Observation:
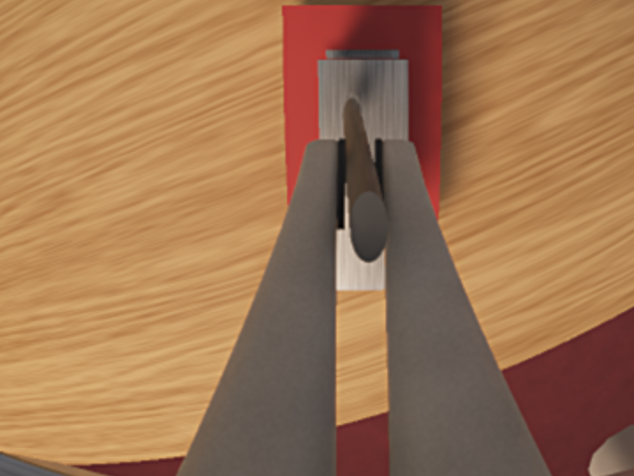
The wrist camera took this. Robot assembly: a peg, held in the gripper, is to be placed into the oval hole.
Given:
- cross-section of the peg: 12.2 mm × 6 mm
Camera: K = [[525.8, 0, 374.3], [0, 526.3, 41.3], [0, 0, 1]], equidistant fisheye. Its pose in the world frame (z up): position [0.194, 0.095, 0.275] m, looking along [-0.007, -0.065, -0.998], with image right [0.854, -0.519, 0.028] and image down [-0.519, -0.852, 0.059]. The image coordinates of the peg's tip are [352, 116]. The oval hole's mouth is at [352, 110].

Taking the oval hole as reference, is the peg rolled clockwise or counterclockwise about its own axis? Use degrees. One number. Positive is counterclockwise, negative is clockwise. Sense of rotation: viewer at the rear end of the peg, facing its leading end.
0
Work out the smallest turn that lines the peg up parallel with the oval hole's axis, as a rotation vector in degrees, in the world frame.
[-1, -2, 0]
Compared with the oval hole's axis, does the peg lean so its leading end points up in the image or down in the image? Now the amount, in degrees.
1° down
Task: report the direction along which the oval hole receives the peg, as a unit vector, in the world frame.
[0.00, 0.00, -1.00]
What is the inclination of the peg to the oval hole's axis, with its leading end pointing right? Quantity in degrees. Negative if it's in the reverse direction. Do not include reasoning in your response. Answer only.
-2
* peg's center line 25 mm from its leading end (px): [354, 133]
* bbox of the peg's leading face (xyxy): [342, 98, 361, 134]
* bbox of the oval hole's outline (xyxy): [342, 92, 361, 128]
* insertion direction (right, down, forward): [-0.03, -0.06, 1.00]
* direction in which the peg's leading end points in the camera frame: [-0.07, -0.05, 1.00]
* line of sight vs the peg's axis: 11°
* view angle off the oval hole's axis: 11°
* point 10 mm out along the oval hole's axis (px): [351, 116]
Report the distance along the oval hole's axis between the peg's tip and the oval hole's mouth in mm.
Can't tell exactly from nearly end-on: probably 6 to 25 mm. A look from the side would help.
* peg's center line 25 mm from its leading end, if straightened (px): [350, 134]
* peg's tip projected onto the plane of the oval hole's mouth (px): [352, 111]
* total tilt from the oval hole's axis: 3°
